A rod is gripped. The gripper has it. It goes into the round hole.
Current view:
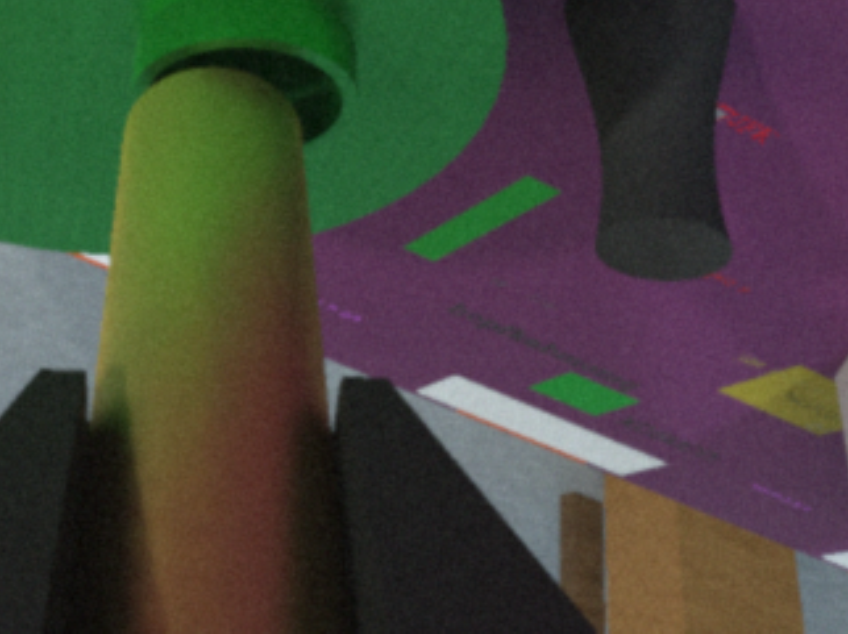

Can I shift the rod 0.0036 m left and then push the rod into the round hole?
No. That move goes the wrong way. Tilt the rod's tail end 20 degrees away from the camera, pivoting on its tip. Move the rod 0.0036 m right. Then guide it straight in.
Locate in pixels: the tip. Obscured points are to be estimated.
(213, 129)
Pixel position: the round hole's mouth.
(244, 104)
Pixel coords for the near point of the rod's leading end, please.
(213, 72)
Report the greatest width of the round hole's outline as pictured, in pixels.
196 px
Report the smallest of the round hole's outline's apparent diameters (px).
106 px
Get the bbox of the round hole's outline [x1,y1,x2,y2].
[146, 47, 342, 154]
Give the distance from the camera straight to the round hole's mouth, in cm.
12.9 cm
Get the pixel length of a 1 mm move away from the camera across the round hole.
4.6
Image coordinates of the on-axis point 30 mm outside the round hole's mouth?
(239, 355)
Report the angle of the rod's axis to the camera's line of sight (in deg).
38 degrees
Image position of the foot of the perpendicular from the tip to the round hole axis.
(244, 126)
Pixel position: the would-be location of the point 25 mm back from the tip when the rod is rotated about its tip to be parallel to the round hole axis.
(204, 338)
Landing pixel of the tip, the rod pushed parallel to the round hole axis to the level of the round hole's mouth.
(214, 107)
